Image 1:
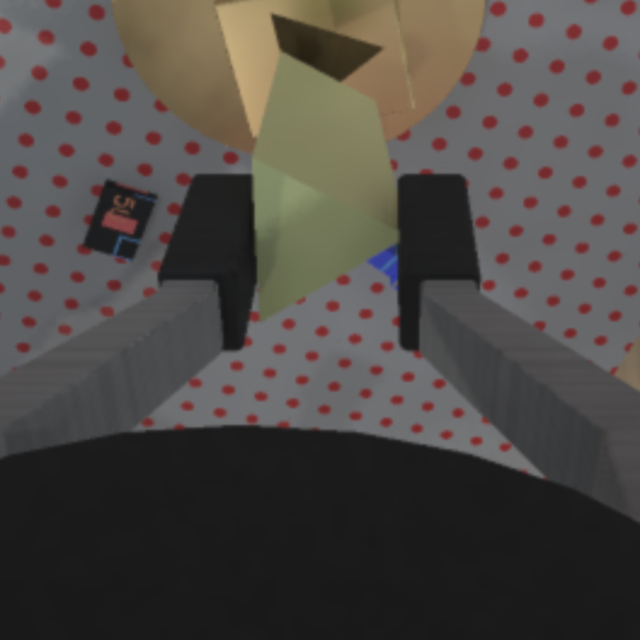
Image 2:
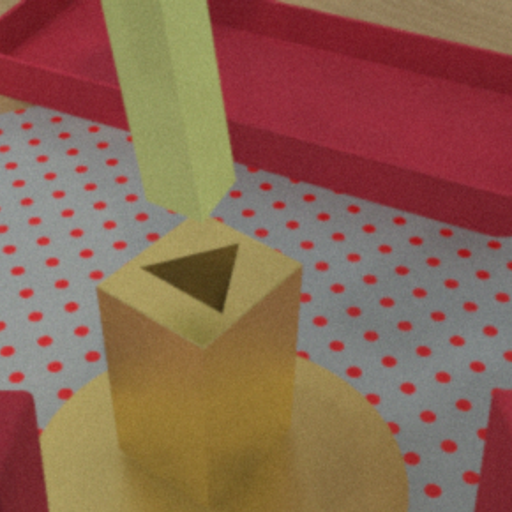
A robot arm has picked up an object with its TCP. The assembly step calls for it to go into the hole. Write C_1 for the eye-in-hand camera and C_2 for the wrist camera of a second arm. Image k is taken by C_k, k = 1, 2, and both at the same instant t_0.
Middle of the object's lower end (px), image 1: (313, 102)
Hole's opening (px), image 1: (317, 60)
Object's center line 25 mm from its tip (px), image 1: (312, 137)
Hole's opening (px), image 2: (200, 273)
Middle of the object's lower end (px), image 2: (194, 201)
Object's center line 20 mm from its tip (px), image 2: (178, 115)
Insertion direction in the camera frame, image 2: [0.00, 0.65, 0.76]
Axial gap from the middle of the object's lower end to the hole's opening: 21 mm
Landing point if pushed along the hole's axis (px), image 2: (197, 272)
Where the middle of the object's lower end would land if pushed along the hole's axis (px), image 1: (316, 56)
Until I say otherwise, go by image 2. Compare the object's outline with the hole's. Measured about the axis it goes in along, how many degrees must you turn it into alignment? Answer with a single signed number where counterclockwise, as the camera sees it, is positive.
+10 degrees
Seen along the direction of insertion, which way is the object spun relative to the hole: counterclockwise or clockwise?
It's spun clockwise.
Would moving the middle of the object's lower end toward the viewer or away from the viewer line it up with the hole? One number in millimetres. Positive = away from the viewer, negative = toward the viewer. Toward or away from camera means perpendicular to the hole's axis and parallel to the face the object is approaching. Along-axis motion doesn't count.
-1
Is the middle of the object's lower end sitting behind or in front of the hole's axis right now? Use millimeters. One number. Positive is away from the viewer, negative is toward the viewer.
1
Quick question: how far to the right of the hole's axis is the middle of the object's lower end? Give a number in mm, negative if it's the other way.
-1
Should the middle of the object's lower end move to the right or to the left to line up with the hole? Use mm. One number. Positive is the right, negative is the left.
1
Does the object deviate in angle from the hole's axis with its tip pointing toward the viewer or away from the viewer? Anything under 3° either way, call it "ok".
Toward
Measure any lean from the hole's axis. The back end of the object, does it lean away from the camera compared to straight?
Yes
